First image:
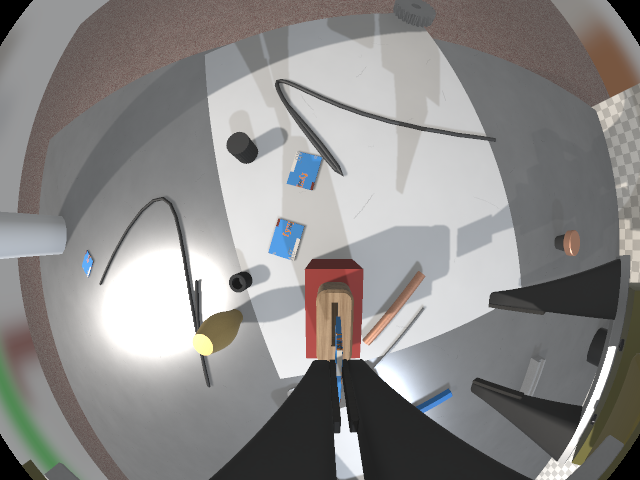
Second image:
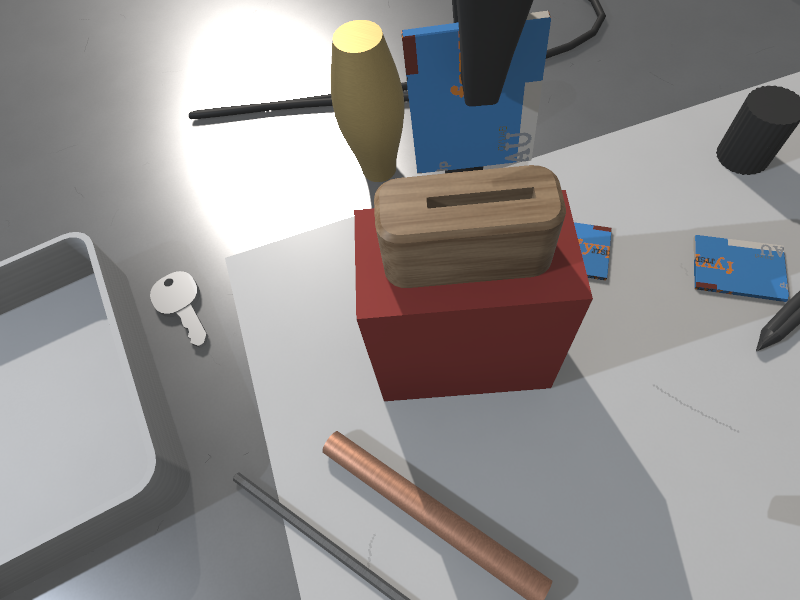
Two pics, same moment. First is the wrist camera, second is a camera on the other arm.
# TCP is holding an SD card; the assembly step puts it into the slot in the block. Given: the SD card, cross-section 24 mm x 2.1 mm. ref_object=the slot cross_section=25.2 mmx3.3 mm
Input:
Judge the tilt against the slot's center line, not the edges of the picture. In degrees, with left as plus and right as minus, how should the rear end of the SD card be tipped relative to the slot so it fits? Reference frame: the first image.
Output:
-2°

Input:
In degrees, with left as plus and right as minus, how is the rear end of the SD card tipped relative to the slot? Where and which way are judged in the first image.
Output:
+2°

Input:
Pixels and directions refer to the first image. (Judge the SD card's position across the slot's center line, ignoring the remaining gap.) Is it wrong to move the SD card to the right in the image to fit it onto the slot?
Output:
Yes

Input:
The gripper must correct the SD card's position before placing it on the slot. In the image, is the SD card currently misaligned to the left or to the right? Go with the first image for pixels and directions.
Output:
To the right

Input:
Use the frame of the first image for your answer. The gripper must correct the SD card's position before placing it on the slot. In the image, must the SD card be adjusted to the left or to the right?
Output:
To the left

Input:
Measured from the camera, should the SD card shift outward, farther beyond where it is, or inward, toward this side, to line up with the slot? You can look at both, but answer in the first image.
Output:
Inward

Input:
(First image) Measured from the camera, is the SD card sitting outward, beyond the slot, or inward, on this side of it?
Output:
Outward
